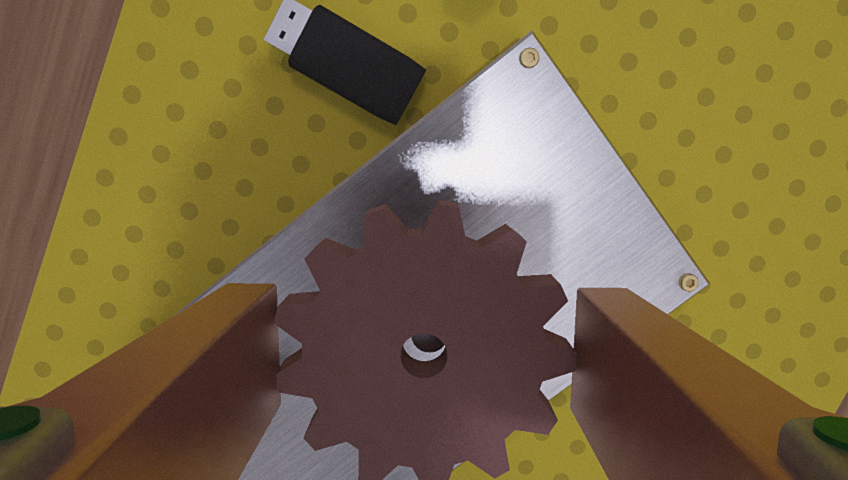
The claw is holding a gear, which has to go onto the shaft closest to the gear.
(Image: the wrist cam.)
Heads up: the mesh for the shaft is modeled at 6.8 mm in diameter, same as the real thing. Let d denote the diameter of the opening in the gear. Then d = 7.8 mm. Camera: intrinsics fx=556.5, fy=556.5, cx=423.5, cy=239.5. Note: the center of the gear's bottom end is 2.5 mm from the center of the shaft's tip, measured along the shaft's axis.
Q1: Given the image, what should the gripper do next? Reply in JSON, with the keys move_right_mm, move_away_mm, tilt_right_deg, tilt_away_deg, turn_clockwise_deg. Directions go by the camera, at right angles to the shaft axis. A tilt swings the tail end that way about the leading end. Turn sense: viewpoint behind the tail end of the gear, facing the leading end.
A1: {"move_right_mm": 1.1, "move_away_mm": 0.0, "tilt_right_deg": 2, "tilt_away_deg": 0, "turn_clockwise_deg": 0}
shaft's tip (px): [429, 334]
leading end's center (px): [424, 340]
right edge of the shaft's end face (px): [448, 333]
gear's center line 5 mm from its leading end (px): [424, 350]
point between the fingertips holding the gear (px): [425, 348]
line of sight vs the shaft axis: 20 degrees
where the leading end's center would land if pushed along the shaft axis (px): [423, 335]
